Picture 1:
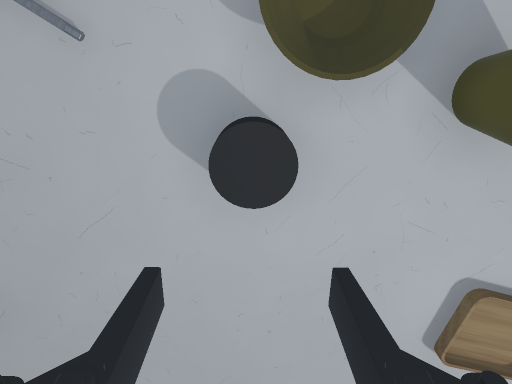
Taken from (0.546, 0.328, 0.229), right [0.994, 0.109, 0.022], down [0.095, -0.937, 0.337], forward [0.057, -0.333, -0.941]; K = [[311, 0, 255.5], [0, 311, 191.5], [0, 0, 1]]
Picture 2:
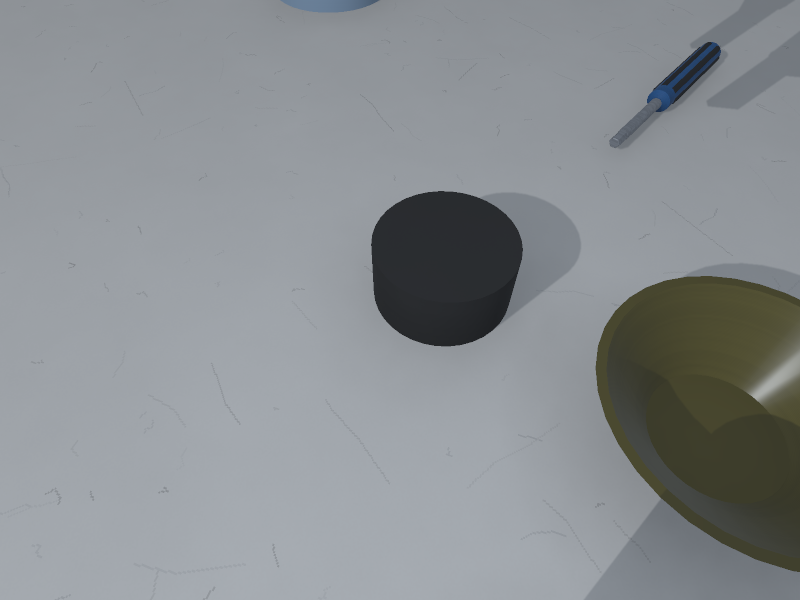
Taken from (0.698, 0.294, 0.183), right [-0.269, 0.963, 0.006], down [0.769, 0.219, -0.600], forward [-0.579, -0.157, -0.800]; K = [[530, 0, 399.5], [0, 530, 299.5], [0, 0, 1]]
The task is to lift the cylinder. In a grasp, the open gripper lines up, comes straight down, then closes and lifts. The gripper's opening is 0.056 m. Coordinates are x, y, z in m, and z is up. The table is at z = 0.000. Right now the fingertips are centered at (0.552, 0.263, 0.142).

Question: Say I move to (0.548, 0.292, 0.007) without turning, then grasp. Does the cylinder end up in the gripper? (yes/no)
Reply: no
